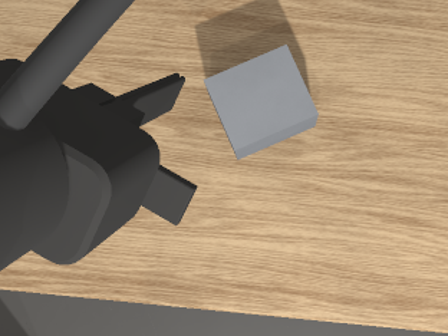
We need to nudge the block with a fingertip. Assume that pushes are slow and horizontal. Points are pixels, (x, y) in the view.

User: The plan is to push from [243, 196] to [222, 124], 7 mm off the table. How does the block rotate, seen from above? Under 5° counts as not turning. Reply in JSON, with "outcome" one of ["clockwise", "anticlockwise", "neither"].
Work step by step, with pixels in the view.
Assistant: In the view, it goes mostly up.
The center of mass is at [261, 104].
The push's line passes left of the center of mass.
Pushing up, left of the center of mass, turns it clockwise.
Answer: {"outcome": "clockwise"}
